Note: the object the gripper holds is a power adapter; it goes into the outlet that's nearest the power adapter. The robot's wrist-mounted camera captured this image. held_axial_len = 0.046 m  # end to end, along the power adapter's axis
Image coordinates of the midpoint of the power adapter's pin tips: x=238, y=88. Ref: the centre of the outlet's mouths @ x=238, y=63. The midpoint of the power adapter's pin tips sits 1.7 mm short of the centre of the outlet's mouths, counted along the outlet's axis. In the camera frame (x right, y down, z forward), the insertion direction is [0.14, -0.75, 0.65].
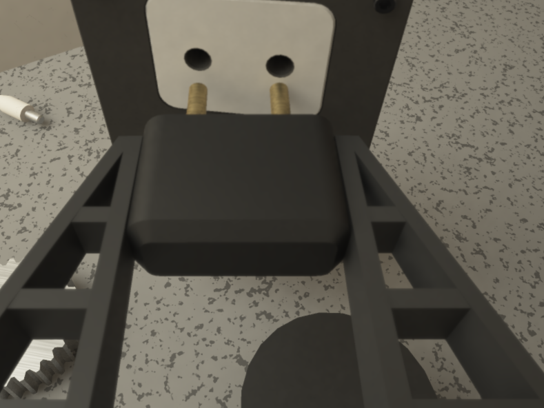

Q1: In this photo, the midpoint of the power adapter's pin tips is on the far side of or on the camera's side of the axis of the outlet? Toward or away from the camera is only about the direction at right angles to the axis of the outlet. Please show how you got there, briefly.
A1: Leading end at x=238, y=88, outlet at x=238, y=63
Gap along the axis ≈ 1.7 mm
Pushed straight in, it lands at x=239, y=83
Its miss has a component of 20.2 px away from the camera
Scale that way ≈ 3.35 px/mm
Offset = 20.2 / 3.35 = 6.0 mm
=> Far side
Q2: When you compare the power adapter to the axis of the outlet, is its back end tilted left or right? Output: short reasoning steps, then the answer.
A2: Leading end at x=238, y=88
30 mm back along its center line: x=238, y=188
If it were straight, that would be at x=218, y=187
The difference has a component of 20.2 px right
At about 5.09 px/mm, that's 20.2 / 5.09 = 4.0 mm
Its back end leans asin(4.0 / 30) = 8° that way, so its leading end points left
=> Right
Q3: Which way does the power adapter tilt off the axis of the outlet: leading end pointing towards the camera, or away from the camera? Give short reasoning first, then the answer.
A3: If it were straight, the power adapter would be seen about 41° from end-on
It's seen about 40° from end-on
Its back end leans 41 - 40 = 1° towards the camera, so its leading end points away from the camera
=> Away
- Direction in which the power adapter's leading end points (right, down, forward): [0.00, -0.75, 0.66]
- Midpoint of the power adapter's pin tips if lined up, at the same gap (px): x=237, y=67
